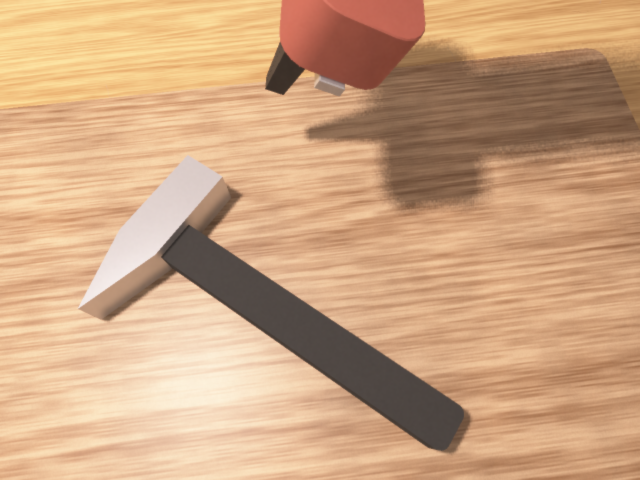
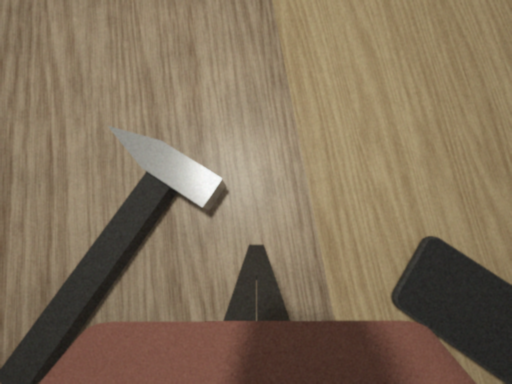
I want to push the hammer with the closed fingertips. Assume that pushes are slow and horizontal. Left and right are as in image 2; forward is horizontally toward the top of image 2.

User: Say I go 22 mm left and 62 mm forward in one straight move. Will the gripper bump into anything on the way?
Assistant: No.
